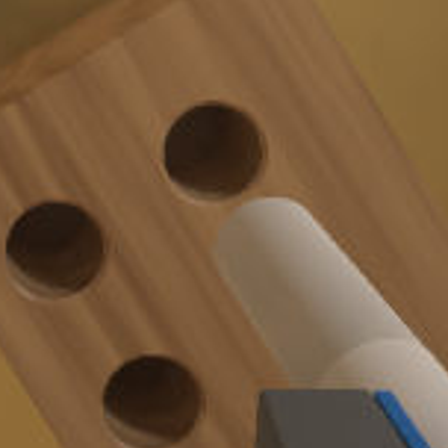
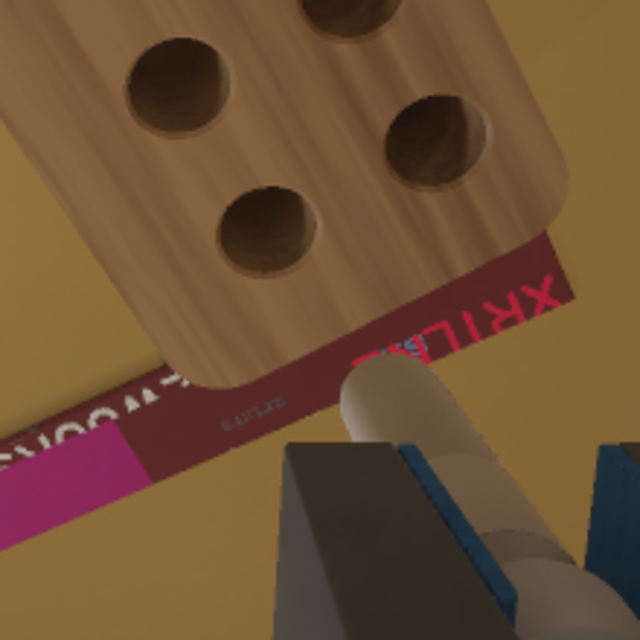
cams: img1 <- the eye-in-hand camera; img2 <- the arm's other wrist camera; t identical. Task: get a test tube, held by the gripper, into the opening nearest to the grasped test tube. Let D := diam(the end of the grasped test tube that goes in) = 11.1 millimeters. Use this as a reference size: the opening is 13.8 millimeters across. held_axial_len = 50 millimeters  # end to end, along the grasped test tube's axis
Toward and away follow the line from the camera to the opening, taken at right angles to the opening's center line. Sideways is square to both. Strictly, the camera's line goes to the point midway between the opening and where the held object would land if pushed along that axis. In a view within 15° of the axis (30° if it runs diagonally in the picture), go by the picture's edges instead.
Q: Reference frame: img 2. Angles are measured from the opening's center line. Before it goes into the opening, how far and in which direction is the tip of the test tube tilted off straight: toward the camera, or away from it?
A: 16° away from the camera

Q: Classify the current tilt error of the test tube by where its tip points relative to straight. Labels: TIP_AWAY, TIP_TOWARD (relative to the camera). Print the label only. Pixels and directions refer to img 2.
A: TIP_AWAY

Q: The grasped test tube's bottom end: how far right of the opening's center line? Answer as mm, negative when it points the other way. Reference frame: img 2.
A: 4

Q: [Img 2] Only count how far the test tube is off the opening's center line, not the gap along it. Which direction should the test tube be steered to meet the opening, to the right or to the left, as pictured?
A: It should be steered to the left.

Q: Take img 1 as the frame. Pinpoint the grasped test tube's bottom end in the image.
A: (262, 240)

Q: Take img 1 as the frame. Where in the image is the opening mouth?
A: (213, 154)

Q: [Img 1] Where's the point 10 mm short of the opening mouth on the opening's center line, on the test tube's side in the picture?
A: (231, 171)

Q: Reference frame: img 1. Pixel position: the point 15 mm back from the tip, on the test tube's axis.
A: (326, 326)

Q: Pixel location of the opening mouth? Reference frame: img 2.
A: (269, 232)

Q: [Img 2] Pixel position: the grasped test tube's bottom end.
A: (391, 399)

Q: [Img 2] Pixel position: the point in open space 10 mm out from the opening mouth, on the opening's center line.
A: (287, 270)

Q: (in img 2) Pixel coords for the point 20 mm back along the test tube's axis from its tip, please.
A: (444, 490)

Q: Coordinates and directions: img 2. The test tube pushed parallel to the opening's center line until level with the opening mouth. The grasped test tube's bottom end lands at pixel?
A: (295, 227)

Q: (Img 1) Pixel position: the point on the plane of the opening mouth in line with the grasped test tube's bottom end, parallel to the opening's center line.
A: (187, 160)

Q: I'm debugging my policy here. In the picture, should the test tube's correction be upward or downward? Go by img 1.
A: Upward

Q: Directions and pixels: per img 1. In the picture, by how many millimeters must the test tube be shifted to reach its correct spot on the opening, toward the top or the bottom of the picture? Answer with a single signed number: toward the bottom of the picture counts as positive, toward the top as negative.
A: -1 mm
